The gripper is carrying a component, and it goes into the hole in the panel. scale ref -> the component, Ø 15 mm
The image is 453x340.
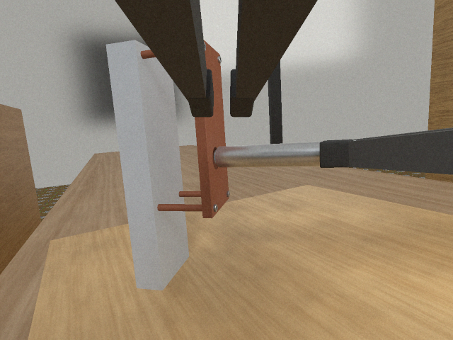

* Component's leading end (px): [217, 157]
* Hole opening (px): [215, 158]
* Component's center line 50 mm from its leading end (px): [287, 155]
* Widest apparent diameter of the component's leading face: 15 px
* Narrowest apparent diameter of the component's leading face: 7 px
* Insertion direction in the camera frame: [-0.97, 0.02, 0.24]
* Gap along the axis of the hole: 1.0 mm
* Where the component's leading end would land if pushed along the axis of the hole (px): [215, 157]
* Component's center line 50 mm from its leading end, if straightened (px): [289, 154]
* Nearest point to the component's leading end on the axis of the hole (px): [217, 158]
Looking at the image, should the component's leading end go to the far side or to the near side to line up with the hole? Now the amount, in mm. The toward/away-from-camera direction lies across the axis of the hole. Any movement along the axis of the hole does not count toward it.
Unclear from this view: somewhere between 6.0 mm to the near side and 5.0 mm to the far side. I'd look again from closer, or from another side.
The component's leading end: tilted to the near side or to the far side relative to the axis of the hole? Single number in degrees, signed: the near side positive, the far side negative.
-9
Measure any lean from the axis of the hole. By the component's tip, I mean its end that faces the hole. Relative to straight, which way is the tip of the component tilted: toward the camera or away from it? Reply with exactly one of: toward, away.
away
